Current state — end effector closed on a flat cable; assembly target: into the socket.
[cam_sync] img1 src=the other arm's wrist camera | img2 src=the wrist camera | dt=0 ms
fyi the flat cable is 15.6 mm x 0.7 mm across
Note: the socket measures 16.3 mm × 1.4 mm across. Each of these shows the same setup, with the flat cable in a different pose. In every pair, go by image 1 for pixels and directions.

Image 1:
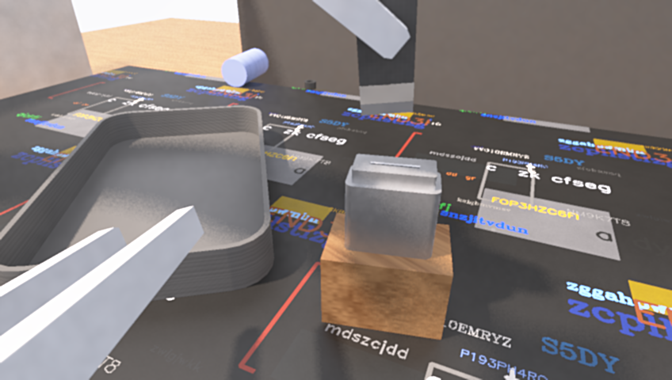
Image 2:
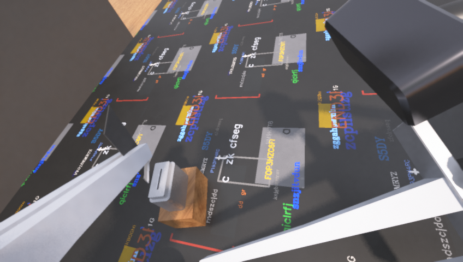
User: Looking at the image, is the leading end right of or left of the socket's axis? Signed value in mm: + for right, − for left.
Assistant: -3.8
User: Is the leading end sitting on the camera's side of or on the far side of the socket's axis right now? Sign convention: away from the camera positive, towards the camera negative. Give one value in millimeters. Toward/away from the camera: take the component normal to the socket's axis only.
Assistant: -3.9
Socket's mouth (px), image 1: (394, 165)
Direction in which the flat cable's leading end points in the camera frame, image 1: [0.09, 0.70, 0.71]

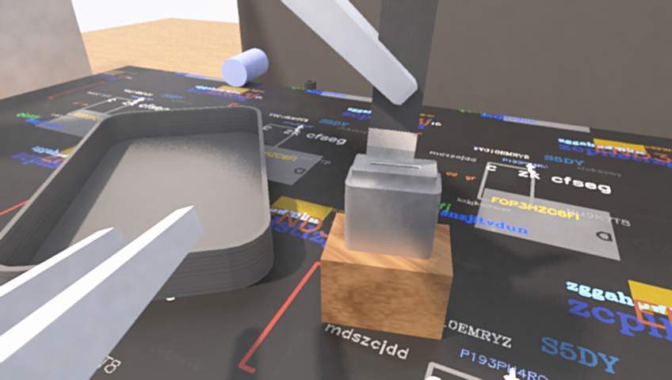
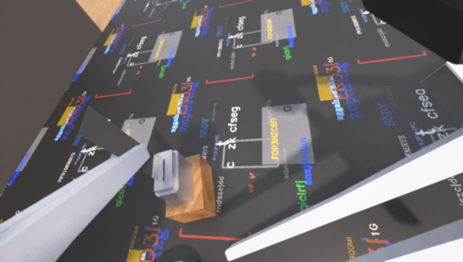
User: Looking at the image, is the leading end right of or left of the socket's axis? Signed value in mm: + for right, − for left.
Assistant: -1.9
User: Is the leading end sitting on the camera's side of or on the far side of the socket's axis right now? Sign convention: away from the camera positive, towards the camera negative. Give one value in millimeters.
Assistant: 0.1
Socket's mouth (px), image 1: (394, 165)
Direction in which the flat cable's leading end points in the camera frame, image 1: [-0.06, 0.89, 0.46]

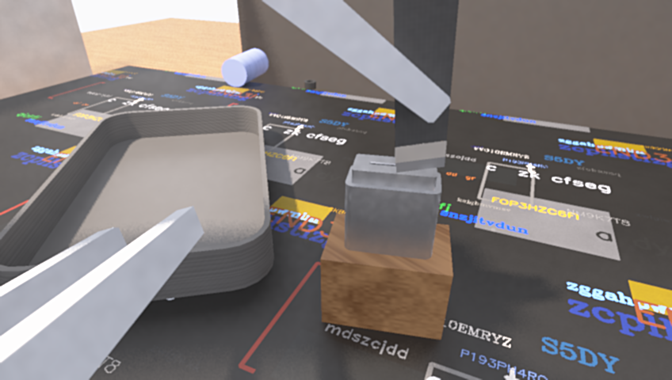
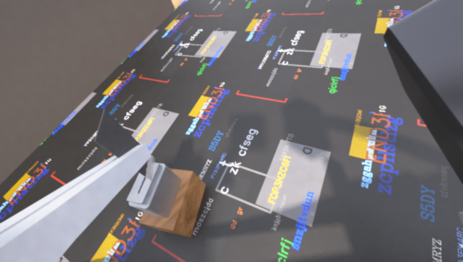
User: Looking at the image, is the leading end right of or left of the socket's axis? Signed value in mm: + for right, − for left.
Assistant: 8.1
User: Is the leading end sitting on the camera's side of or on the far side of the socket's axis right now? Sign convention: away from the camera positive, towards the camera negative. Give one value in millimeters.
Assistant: -4.9
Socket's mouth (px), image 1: (394, 165)
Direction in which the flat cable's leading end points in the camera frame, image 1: [0.10, 0.74, 0.66]
